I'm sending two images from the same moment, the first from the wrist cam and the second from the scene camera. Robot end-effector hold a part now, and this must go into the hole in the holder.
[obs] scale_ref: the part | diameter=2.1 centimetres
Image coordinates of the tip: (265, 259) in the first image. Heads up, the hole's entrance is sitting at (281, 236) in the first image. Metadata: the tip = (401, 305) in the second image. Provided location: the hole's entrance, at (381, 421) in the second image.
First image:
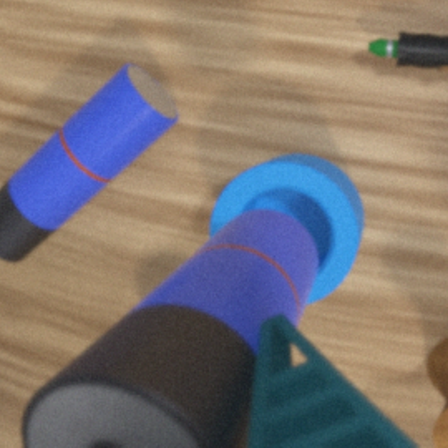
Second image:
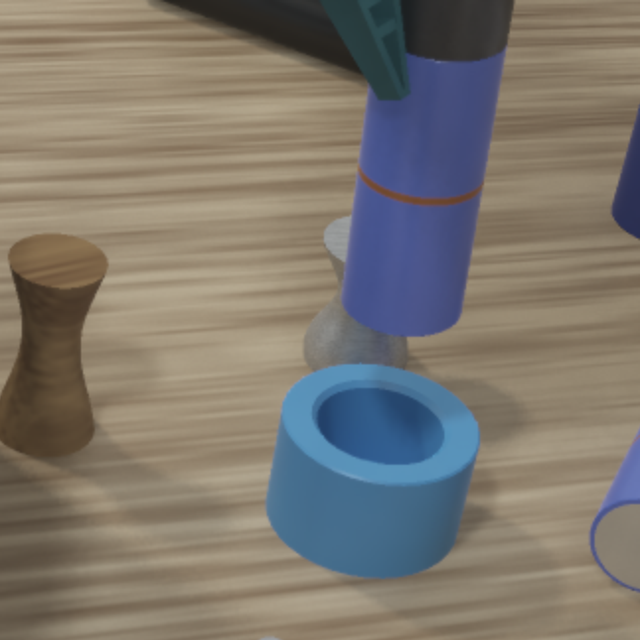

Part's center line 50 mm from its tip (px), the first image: (183, 378)
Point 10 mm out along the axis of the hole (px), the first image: (272, 246)
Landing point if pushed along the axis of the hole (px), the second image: (375, 427)
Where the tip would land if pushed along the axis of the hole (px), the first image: (290, 231)
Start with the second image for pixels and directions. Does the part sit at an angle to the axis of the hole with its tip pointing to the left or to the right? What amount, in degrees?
Right, 3°
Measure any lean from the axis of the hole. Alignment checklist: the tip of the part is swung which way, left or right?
right
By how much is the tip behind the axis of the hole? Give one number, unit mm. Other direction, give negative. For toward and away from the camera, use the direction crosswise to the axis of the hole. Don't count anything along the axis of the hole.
-2.4
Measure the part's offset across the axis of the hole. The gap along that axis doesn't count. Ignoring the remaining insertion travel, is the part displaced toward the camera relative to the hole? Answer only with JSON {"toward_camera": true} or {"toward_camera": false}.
{"toward_camera": true}
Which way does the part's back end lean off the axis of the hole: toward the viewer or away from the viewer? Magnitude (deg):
Away, 1°
